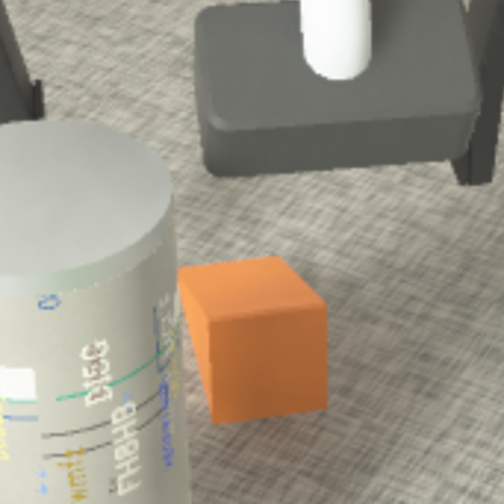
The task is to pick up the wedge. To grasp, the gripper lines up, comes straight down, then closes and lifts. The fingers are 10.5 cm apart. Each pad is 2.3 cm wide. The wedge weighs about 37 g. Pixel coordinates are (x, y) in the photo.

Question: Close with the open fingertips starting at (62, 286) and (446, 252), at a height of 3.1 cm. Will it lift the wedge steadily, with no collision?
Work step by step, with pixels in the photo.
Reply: Way in: clear.
Between the pads: nothing. They close 0.2 cm short of it.
Answer: No
